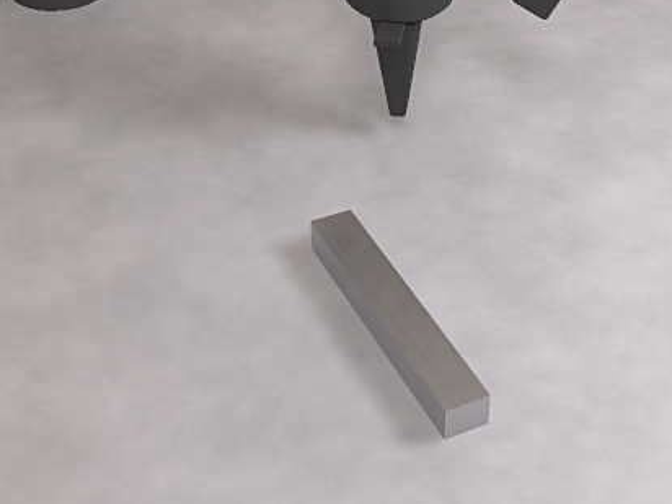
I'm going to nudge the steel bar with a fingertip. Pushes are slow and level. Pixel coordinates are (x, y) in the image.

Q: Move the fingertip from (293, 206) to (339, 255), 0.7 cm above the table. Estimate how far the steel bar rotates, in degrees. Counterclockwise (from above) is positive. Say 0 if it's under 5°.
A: 0
